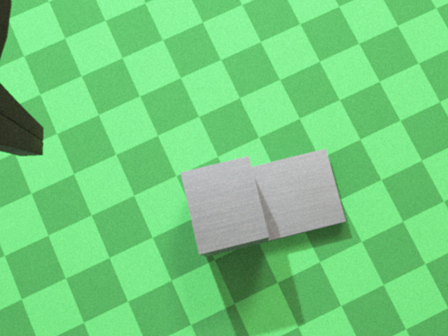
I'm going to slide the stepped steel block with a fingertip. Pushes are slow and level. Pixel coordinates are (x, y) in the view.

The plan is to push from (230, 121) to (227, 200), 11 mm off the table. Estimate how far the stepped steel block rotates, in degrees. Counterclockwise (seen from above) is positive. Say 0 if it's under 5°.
14
